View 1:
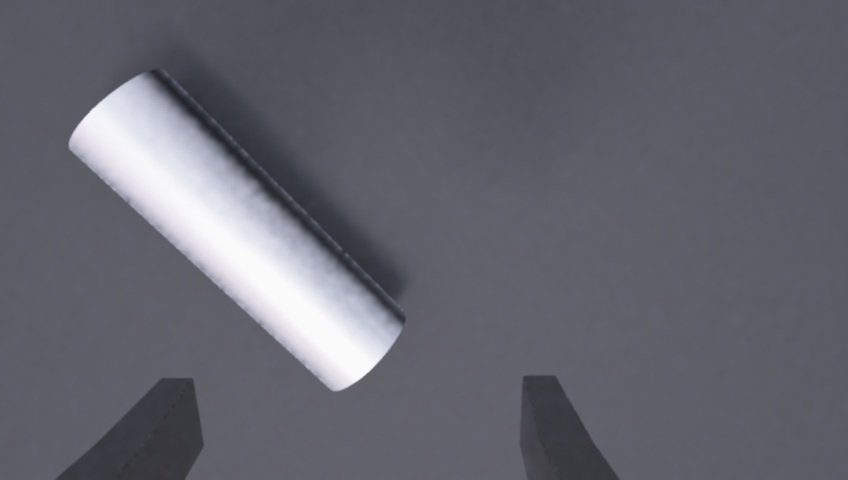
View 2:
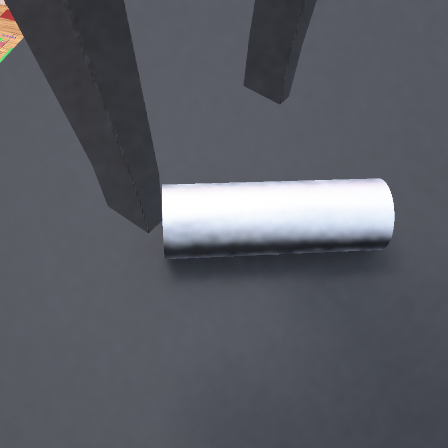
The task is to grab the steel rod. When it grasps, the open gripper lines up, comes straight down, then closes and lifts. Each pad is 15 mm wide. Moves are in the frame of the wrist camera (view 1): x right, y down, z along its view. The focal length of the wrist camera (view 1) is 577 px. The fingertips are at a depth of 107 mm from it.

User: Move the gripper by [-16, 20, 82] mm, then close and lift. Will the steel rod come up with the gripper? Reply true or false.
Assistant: false

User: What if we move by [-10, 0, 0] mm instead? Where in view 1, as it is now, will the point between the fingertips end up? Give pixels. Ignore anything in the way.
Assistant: [305, 412]

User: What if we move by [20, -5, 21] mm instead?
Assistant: [458, 360]

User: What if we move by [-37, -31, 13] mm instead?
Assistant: [186, 246]

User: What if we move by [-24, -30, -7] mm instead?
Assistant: [220, 253]
